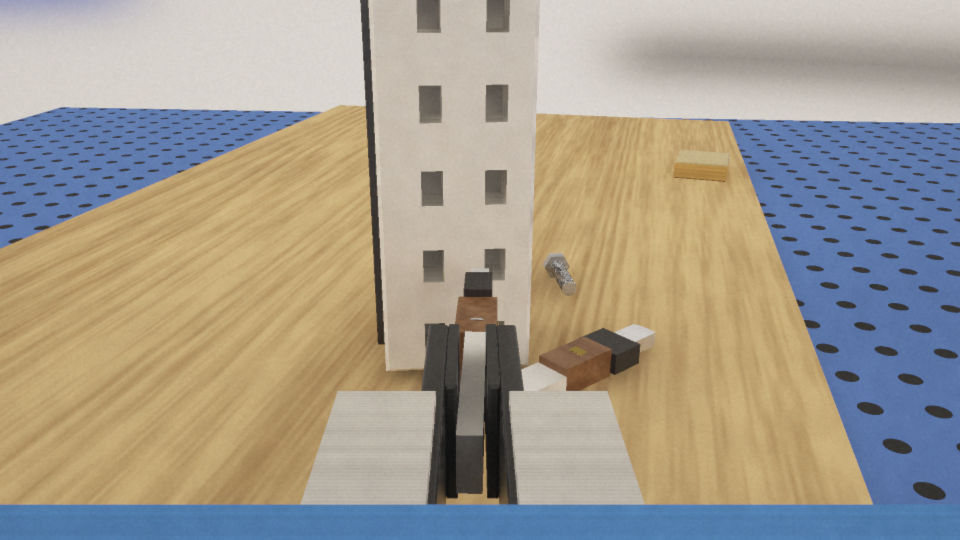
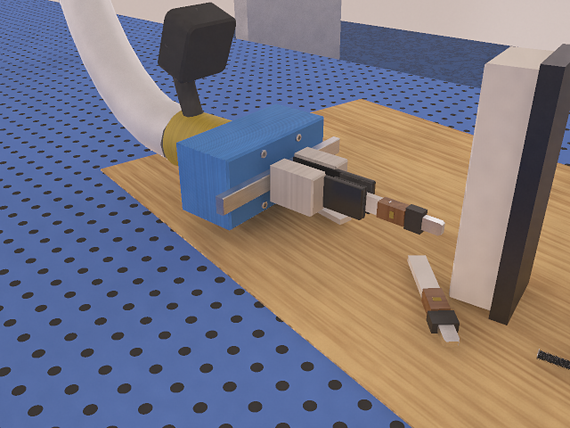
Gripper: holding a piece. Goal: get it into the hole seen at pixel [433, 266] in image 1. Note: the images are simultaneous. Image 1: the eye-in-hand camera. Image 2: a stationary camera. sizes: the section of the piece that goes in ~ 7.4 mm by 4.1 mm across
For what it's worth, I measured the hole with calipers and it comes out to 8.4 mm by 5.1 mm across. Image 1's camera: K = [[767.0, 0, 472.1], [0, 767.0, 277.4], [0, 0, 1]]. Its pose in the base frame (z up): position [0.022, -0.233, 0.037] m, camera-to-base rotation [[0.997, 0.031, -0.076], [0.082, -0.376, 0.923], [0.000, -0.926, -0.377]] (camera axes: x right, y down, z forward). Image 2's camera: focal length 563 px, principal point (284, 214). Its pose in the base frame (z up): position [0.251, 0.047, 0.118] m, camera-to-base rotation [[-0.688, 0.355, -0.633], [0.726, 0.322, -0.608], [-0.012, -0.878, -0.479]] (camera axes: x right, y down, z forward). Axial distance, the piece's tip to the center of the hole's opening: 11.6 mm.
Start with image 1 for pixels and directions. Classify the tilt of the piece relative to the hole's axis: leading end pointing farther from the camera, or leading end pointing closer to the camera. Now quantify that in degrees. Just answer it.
farther, 2 degrees
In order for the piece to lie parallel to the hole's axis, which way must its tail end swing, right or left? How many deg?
right, 6 degrees
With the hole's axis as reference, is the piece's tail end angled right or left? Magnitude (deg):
left, 6 degrees
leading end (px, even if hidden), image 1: (480, 280)
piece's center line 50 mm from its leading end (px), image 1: (473, 388)
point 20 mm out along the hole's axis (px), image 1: (436, 299)
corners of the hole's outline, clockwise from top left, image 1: (422, 250), (443, 250), (444, 282), (423, 282)
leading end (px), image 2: (442, 229)
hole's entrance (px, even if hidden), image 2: (471, 227)
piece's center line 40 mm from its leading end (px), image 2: (377, 205)
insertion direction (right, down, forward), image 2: [0.83, 0.26, -0.50]
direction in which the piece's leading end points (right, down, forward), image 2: [0.76, 0.31, -0.57]
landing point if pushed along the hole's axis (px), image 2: (464, 235)
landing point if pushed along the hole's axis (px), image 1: (475, 263)
